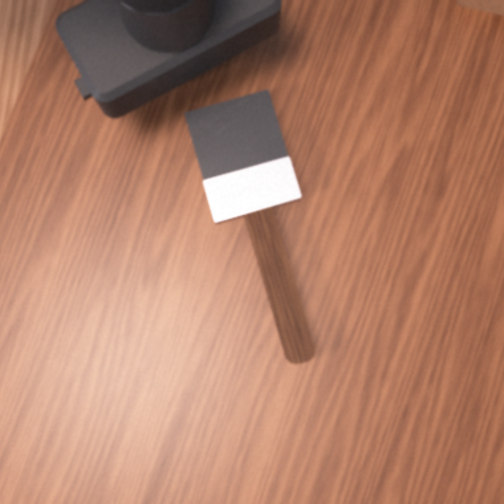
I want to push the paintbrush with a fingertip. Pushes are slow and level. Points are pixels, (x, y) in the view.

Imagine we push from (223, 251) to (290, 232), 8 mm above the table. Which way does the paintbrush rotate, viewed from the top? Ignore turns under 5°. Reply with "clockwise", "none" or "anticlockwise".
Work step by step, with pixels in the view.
In the view, it goes mostly right.
The center of mass is at (255, 202).
The push's line passes below the center of mass.
Pushing right, below the center of mass, turns it counterclockwise.
Answer: anticlockwise
